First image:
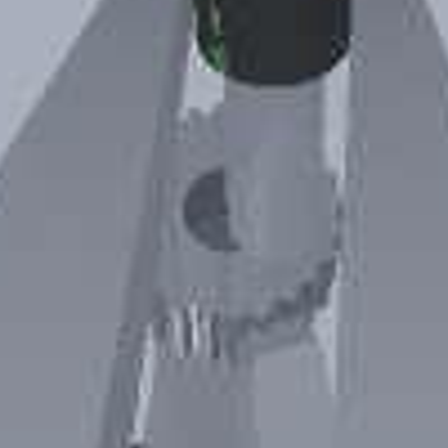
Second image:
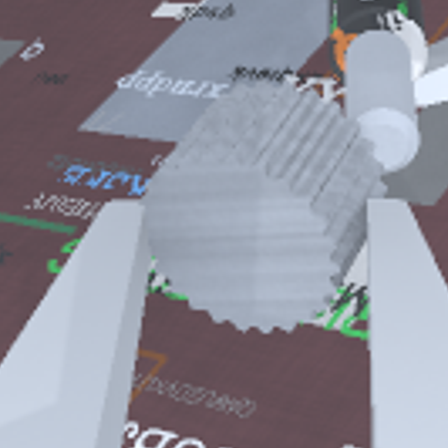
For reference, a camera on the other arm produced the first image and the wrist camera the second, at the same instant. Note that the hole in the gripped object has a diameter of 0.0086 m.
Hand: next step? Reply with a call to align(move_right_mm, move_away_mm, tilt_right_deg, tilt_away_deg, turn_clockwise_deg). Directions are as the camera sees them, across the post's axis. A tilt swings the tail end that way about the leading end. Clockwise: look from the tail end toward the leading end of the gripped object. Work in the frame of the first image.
align(4.2, -9.4, 1, -21, 0)
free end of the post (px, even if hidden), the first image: (275, 233)
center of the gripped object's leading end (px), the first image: (228, 209)
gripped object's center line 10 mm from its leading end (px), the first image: (228, 244)
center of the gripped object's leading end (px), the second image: (290, 169)
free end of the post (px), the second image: (383, 146)
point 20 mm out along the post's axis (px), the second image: (388, 239)
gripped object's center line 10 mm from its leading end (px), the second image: (255, 221)
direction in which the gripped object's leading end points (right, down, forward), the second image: [0.30, -0.59, 0.75]
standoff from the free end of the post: 7 mm
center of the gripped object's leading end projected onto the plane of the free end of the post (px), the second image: (291, 137)
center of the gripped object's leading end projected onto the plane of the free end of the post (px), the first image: (227, 156)
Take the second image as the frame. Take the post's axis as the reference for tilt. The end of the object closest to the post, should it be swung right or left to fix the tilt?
It should be swung left.
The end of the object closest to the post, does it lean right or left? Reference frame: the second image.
It leans right.
